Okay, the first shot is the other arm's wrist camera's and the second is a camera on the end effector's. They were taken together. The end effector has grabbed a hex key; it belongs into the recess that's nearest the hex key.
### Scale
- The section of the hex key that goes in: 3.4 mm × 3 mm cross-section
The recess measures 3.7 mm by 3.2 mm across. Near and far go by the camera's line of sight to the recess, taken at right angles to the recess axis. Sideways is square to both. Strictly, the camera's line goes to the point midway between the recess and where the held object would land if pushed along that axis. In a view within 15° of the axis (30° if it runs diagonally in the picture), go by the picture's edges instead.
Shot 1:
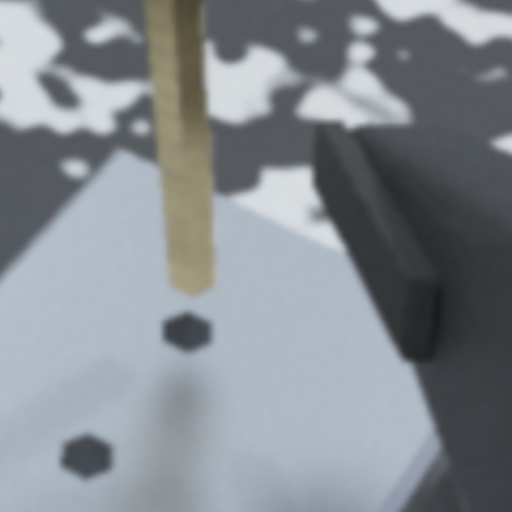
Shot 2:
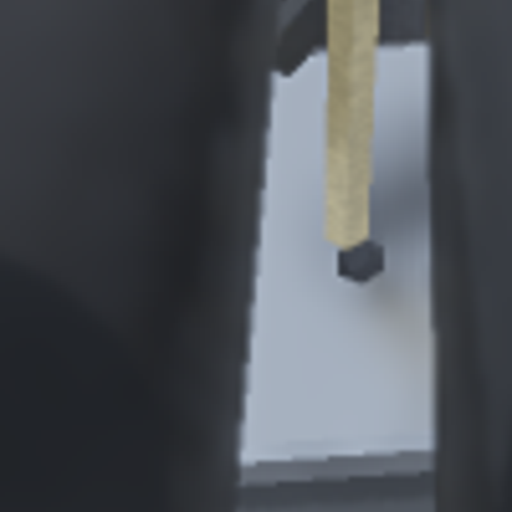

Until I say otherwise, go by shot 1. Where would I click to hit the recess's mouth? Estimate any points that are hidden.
(187, 332)
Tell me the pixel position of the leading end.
(193, 276)
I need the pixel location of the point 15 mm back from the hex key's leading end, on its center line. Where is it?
(184, 140)
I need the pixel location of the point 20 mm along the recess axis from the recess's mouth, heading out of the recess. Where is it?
(206, 107)
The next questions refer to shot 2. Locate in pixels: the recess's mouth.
(361, 260)
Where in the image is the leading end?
(345, 228)
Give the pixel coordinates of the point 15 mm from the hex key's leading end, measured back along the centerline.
(349, 123)
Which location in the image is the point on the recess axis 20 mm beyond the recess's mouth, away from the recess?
(301, 132)
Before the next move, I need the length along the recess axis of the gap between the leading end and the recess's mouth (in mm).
5
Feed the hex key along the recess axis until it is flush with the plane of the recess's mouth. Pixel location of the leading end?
(360, 259)
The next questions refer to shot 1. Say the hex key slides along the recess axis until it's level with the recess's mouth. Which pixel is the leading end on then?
(188, 332)
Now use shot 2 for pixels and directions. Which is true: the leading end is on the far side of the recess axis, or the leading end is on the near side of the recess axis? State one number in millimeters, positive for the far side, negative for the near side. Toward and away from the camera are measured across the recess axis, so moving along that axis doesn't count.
0
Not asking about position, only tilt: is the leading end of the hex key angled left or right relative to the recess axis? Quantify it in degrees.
12° left
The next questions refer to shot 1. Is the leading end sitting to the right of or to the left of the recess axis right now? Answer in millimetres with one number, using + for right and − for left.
0
